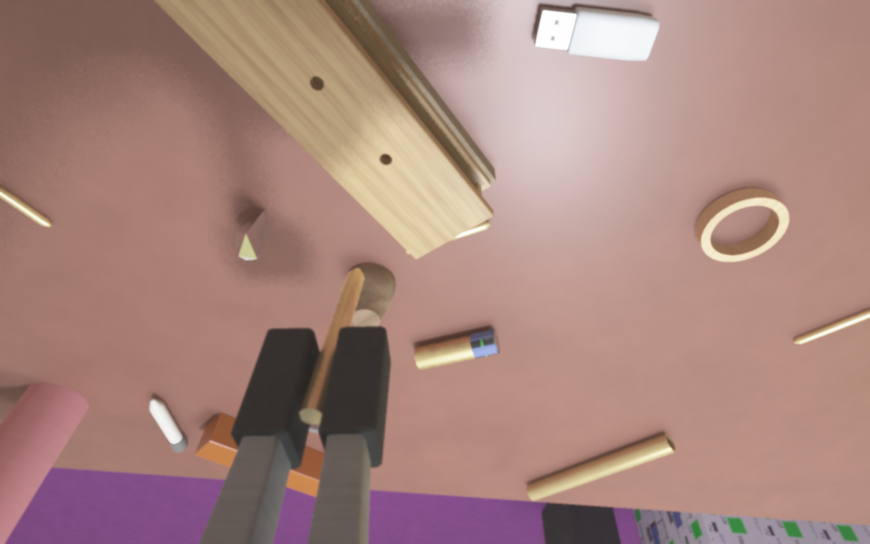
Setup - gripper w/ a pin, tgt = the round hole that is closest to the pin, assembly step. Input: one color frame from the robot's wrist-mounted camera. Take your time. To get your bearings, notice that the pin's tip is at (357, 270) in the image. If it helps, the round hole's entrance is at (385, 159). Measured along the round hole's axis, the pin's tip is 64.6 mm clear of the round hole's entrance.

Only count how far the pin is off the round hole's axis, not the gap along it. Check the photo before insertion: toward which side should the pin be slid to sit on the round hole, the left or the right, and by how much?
The right, 1.0 mm
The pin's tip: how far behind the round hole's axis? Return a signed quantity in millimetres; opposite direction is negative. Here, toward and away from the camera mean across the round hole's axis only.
-5.1
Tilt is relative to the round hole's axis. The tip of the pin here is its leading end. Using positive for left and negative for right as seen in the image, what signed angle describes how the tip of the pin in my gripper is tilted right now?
-3°
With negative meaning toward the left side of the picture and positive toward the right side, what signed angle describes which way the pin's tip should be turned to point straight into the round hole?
-3°
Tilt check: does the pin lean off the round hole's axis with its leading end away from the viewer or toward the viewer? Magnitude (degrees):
away, 6°
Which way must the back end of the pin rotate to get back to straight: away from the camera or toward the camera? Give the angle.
Away from the camera, 6°
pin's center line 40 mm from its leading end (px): (317, 398)
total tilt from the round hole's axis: 7°
